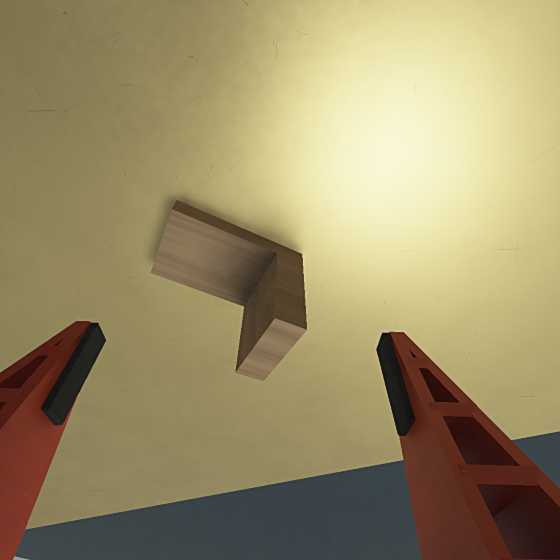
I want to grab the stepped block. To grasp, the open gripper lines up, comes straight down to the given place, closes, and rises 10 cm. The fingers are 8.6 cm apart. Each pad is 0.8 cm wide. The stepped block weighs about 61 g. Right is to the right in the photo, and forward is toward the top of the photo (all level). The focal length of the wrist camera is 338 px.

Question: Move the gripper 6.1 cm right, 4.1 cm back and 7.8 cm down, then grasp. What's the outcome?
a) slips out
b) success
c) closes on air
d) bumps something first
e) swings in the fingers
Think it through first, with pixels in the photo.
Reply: Open fingertips: [292, 275] and [444, 281]
Their height above the table: 3.4 cm
Way in: a finger hits the stepped block at [283, 320].
Answer: d
